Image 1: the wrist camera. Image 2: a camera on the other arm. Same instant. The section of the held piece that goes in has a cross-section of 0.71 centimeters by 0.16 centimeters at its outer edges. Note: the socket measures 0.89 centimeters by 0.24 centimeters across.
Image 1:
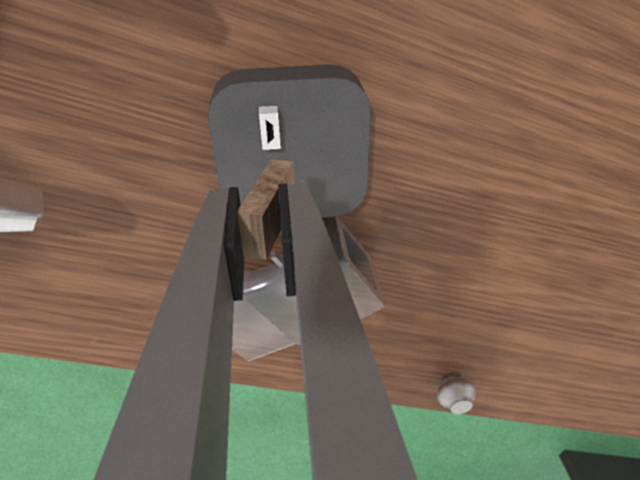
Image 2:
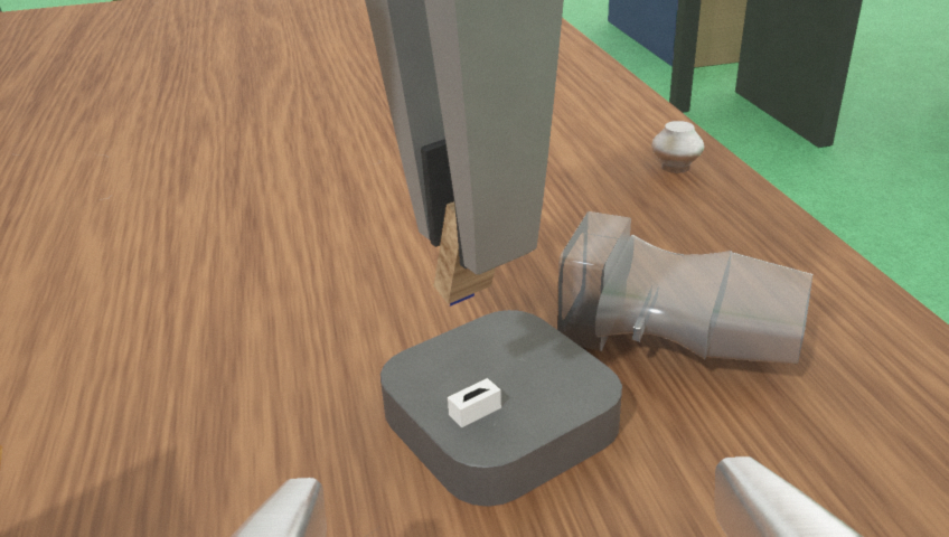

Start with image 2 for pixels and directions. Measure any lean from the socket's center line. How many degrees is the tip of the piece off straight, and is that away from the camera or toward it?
16.3°, away from the camera

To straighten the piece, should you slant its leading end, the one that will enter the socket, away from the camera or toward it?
toward

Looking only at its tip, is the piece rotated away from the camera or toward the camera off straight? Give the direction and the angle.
Away from the camera, 16.3°

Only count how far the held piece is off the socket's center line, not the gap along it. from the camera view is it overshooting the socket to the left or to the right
to the left

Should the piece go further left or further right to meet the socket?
right

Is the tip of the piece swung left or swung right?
It's swung left.

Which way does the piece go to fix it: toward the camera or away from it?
Toward the camera, 4.1 mm.

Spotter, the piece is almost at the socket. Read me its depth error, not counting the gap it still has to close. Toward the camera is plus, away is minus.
-4.1 mm
